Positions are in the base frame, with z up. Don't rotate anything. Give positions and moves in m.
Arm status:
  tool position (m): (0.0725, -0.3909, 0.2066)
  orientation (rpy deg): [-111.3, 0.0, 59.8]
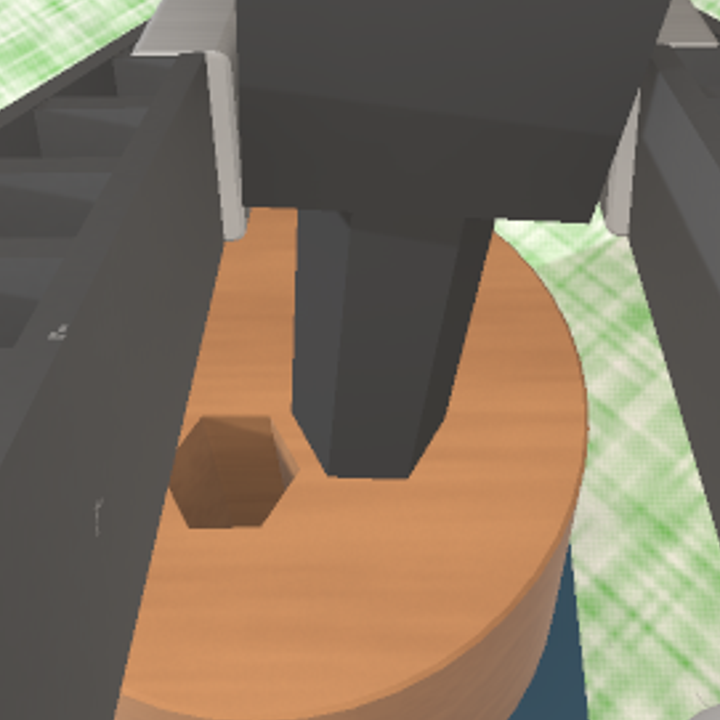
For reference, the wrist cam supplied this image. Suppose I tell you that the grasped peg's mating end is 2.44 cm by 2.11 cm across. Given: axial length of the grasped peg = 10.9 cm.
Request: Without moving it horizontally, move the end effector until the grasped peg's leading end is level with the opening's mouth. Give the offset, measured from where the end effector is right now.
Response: (0.0000, 0.0000, -0.0439)
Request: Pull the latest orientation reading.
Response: [-111.3, 0.0, 59.8]
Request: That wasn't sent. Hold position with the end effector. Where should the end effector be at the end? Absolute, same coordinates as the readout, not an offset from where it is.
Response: (0.0725, -0.3909, 0.2066)
